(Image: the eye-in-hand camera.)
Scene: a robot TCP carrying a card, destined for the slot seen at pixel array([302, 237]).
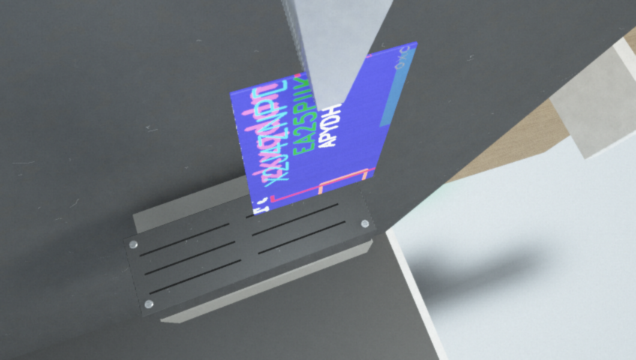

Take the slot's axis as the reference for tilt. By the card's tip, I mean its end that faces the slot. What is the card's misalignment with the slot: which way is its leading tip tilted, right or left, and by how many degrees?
Left, 3 degrees
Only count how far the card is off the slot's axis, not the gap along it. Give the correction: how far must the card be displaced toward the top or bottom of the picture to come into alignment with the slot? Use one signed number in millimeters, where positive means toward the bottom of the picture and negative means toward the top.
+3.2 mm
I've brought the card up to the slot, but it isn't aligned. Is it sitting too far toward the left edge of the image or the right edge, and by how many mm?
The right edge, 7.9 mm
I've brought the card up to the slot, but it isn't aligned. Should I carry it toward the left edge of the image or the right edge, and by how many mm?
The left edge, 7.9 mm
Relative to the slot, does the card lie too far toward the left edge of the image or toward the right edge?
It lies too far toward the right edge.
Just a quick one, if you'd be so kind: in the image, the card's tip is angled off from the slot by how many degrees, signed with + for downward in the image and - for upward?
+8°
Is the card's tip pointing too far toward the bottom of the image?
Yes
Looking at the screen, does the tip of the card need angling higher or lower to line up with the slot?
Higher
